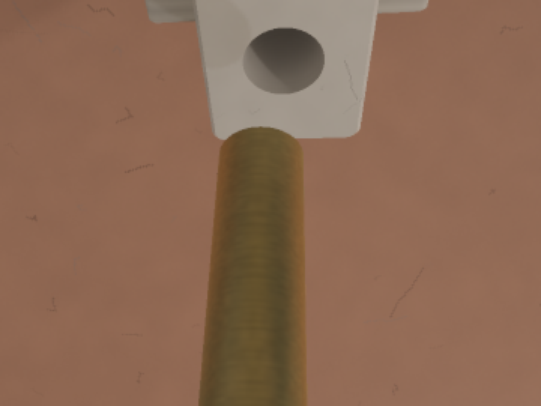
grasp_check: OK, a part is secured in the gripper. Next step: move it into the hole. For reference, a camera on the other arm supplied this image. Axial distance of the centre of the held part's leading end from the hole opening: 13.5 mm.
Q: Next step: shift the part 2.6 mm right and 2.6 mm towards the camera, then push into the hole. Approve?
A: Yes. It's already straight, so go ahead.
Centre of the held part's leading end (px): (261, 157)
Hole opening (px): (283, 62)
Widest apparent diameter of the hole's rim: 82 px
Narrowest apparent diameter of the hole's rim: 66 px
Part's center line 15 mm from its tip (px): (257, 263)
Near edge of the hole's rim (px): (284, 27)
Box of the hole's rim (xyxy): [242, 27, 324, 94]
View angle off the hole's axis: 40°
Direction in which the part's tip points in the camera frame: [0.05, -0.85, 0.52]
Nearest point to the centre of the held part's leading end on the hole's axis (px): (283, 141)
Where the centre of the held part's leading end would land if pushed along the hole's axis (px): (263, 79)
